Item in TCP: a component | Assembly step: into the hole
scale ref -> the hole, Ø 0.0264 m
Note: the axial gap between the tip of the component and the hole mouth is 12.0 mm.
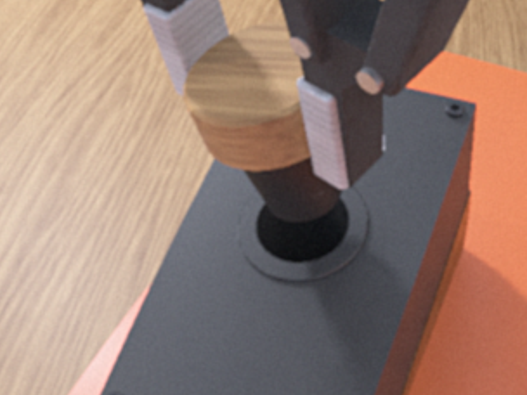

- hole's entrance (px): (302, 222)
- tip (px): (304, 191)
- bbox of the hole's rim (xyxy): [255, 184, 349, 262]
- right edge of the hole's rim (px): (348, 211)
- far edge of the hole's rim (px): (293, 185)
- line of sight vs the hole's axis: 34°
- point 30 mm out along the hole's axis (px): (285, 156)
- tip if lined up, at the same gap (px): (296, 197)
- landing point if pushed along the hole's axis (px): (309, 216)

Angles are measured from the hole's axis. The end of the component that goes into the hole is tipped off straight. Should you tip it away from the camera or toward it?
away

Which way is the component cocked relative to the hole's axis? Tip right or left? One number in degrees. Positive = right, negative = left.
5

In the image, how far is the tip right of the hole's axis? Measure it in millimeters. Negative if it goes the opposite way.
2

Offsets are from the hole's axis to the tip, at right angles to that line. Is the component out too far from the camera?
Yes

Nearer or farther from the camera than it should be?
farther
